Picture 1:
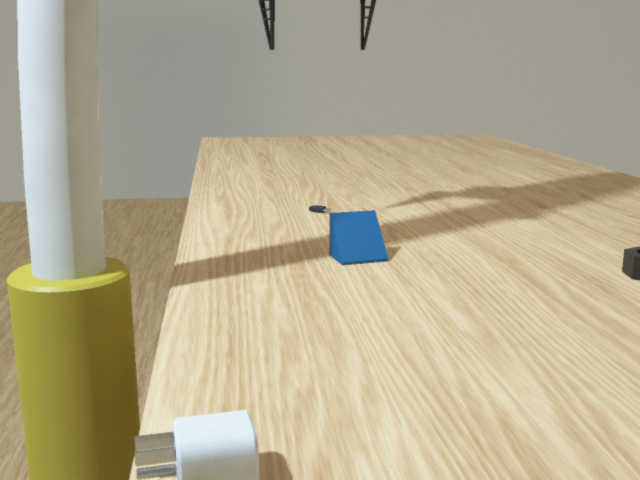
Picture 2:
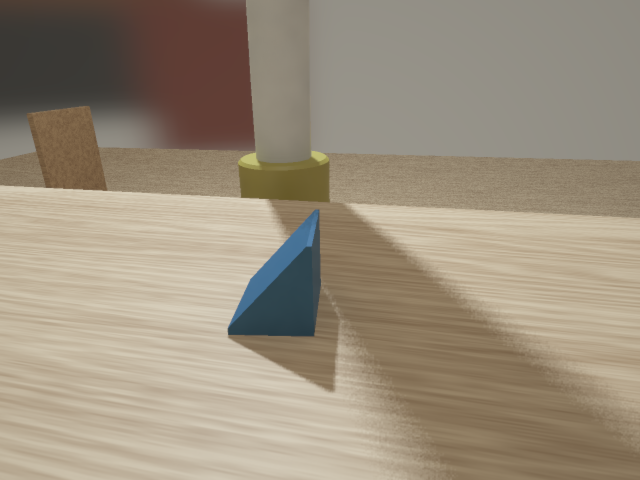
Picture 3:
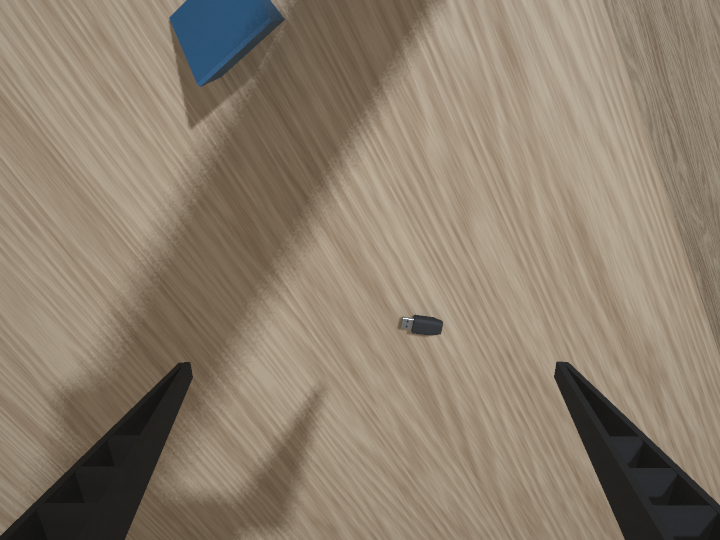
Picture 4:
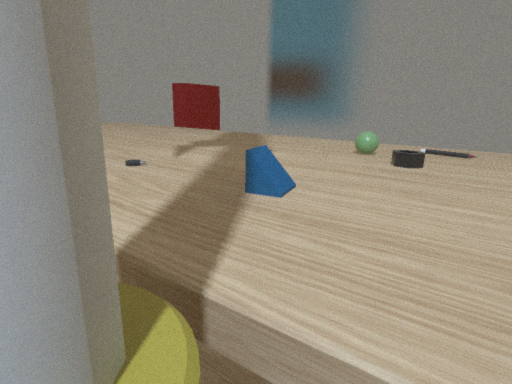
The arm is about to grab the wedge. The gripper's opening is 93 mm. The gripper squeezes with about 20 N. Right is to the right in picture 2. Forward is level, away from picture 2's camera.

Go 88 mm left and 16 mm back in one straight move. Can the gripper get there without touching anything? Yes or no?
Yes
